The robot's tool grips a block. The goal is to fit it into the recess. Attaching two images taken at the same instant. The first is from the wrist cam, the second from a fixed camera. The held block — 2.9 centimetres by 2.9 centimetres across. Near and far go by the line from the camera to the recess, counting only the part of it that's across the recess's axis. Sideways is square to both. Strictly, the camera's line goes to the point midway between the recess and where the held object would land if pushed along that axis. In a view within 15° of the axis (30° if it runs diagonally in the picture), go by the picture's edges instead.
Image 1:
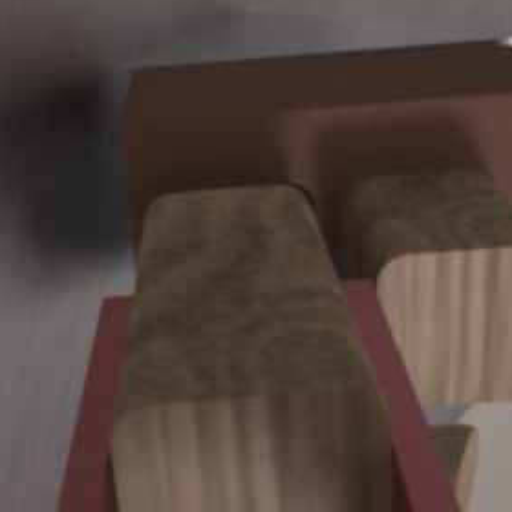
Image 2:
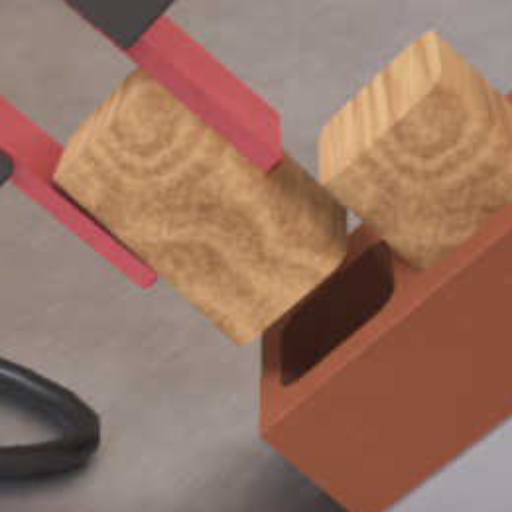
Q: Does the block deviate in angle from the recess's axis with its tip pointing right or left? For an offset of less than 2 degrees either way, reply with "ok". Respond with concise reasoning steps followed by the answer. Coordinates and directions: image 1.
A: Tip at x=231, y=264
30 mm back along its center line: x=243, y=379
If it were straight, that would be at x=241, y=389
The difference has a component of 2.8 px right
At about 7.37 px/mm, that's 2.8 / 7.37 = 0.4 mm
Its back end leans asin(0.4 / 30) = 1° that way, so its tip points left
Final answer: ok
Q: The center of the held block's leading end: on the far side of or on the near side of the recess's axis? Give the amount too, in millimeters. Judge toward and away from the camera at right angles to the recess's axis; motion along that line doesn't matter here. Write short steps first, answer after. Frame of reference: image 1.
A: Image 1: tip at x=231, y=264, recess at x=240, y=255
Image 2: tip at x=292, y=277, recess at x=335, y=312
Let g be the gap along the axis, d the offset away from image 1's camera, and s the offset to the right in image 1
s ≈ -1.9 mm
In image 1 it looks 1.3 mm out along the axis: 0.54 g + 0.84 d + 0.01 s = 1.3
In image 2 it looks 11.0 mm out along the axis: 0.94 g - 0.33 d - 0.11 s = 11.0
Solving: g = 9.8 mm, d = -4.7 mm
Final answer: Near side, 4.7 mm
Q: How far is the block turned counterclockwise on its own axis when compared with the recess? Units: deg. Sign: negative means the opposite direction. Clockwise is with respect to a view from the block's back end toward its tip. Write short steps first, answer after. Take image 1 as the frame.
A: Across its tip, its midline runs from x=150, y=270 to x=312, y=257
Matched to the recess, that would run from x=150, y=270 to x=312, y=257
So it's rolled about 0°
Final answer: 0
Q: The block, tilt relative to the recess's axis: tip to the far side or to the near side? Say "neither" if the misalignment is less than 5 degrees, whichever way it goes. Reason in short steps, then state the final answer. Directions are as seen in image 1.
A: Tip at x=231, y=264
30 mm back along its center line: x=243, y=379
If it were straight, that would be at x=241, y=389
The difference has a component of 9.5 px to the near side
At about 6.01 px/mm, that's 9.5 / 6.01 = 1.6 mm
Its back end leans asin(1.6 / 30) = 3° that way, so its tip points to the far side
Final answer: neither
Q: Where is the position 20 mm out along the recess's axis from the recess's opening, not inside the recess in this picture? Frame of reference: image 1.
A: x=247, y=322
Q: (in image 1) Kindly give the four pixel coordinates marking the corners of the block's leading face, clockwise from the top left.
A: x=142, y=196, x=308, y=182, x=315, y=328, x=158, y=340
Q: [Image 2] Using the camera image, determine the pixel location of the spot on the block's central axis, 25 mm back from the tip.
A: x=203, y=195
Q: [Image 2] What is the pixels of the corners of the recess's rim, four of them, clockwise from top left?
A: x=280, y=324, x=388, y=230, x=396, y=298, x=280, y=395
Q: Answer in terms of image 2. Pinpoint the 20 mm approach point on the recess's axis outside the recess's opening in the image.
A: x=262, y=249
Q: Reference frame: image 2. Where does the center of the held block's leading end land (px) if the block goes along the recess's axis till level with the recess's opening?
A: x=327, y=307
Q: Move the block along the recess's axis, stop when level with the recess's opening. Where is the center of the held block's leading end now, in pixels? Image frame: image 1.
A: x=229, y=235
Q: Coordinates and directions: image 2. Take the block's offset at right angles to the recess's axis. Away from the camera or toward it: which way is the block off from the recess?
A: away
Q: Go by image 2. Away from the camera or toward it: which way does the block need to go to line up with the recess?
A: toward
